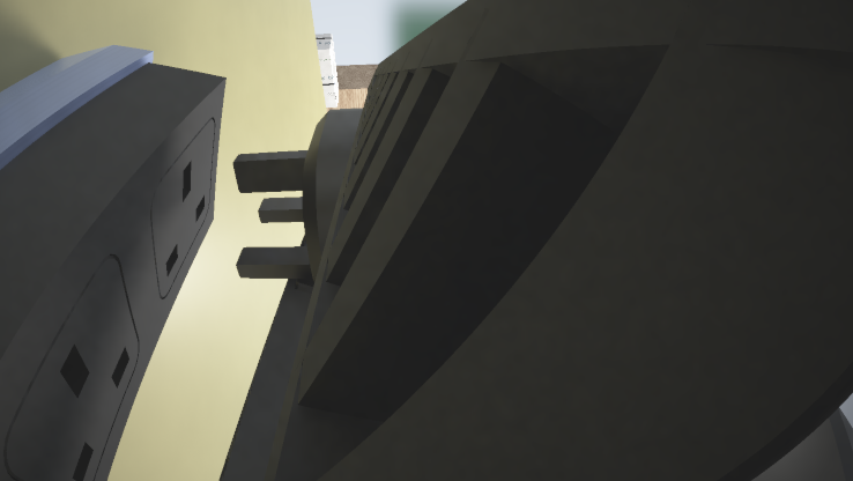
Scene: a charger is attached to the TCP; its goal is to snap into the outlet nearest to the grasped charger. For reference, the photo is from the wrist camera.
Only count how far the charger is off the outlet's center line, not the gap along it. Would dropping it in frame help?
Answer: Yes
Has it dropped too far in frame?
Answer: No
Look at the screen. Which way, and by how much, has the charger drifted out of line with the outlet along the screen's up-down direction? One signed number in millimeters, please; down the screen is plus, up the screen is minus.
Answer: -4 mm
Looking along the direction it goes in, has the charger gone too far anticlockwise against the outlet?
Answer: No
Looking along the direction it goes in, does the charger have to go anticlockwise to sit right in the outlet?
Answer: Yes
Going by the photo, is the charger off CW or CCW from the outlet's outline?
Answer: It's off 4° CW.
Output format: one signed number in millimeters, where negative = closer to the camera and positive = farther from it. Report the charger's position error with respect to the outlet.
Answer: -6
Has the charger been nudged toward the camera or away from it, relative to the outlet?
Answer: Toward it
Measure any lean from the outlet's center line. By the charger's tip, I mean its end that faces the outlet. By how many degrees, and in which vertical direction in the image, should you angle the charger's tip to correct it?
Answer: 14° up
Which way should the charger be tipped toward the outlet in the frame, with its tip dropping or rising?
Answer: rising
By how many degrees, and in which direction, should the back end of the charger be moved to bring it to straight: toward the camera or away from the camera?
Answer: 11°, away from the camera
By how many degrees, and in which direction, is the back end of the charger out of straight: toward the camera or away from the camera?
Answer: 11°, toward the camera
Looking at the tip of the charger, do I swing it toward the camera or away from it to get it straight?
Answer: Toward
